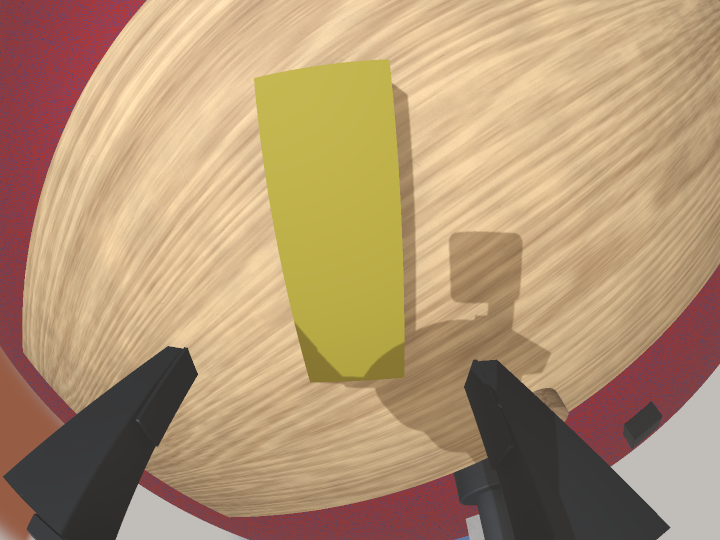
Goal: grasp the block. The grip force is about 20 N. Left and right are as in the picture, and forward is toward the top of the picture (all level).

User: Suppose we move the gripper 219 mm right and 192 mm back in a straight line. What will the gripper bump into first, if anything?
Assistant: Nothing
